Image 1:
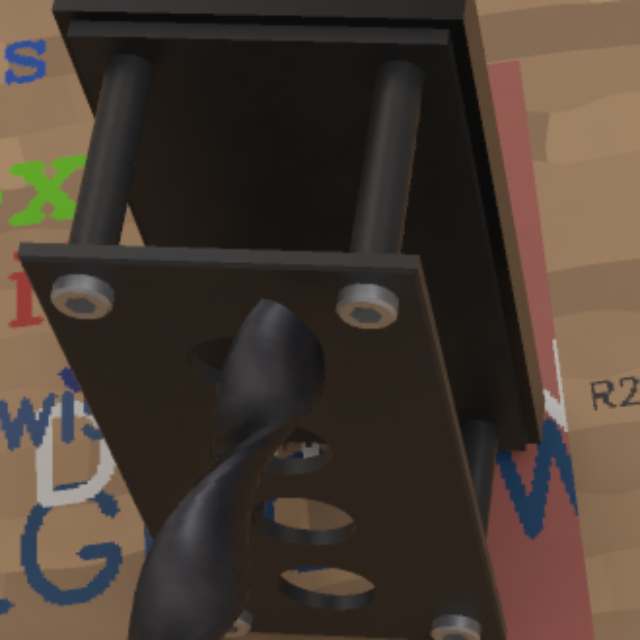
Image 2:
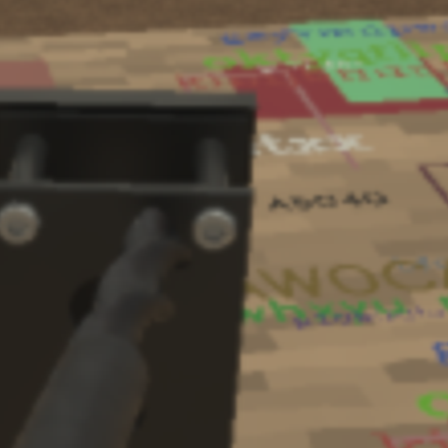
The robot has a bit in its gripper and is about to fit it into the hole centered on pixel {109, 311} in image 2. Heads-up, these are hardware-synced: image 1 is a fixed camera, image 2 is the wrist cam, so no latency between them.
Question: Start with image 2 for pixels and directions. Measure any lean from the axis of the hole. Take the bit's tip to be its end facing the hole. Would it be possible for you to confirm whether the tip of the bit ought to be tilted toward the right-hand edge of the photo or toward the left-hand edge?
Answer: It ought to be tilted toward the left-hand edge.

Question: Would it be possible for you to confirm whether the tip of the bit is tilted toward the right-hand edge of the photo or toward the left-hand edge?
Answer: It is tilted toward the right-hand edge.

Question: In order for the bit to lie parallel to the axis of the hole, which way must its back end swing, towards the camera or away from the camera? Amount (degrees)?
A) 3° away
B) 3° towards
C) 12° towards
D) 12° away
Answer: D

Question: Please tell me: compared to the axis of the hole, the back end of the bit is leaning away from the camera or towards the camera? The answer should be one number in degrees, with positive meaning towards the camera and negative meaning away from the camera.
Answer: 12

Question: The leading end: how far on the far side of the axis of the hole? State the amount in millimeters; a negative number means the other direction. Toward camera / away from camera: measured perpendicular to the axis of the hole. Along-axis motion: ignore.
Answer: -14

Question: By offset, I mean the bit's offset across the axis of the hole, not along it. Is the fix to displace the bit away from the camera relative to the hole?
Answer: Yes
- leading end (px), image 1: [290, 331]
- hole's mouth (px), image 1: [246, 367]
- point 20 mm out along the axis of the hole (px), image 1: [216, 543]
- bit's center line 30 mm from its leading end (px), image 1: [196, 578]
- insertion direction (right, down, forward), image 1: [0.08, -0.84, 0.54]
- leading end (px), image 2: [163, 238]
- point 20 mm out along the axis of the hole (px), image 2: [104, 379]
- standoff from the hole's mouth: 4 mm
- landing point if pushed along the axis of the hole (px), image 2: [163, 227]
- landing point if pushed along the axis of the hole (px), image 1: [295, 298]

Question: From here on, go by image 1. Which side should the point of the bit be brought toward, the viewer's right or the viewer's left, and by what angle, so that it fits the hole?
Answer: The viewer's left, 9°

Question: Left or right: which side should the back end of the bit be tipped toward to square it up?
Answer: Right
